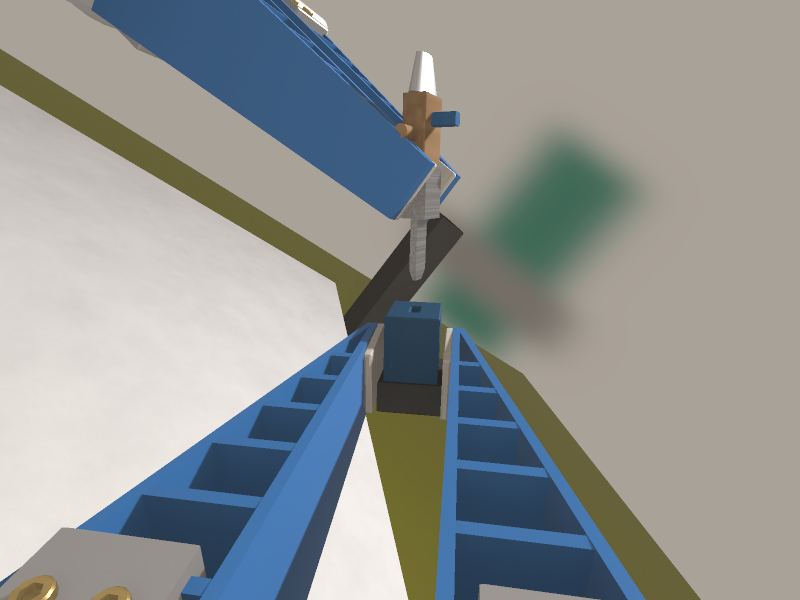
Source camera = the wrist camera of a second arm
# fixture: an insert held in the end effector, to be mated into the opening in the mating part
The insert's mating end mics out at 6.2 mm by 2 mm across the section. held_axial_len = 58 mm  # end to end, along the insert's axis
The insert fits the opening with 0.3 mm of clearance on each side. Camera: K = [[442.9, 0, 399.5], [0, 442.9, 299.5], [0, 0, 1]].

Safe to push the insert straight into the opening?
No. Roll the insert 20.3° counterclockwise, as seen from its tail end. Shift the insert 3 mm to the near side. Then push it straight in.

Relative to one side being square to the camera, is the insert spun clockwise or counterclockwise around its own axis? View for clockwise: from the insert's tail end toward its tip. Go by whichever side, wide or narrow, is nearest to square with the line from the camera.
clockwise

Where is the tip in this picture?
[416, 279]

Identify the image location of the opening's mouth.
[415, 309]

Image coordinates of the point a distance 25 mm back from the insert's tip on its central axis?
[420, 188]

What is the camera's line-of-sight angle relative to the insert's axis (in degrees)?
78.8

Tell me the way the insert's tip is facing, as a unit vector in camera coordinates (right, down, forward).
[-0.02, 0.97, 0.24]

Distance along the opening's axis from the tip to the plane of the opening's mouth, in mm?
8 mm

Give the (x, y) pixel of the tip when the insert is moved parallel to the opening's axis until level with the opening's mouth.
[416, 306]

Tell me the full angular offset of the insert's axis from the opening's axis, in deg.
0.6
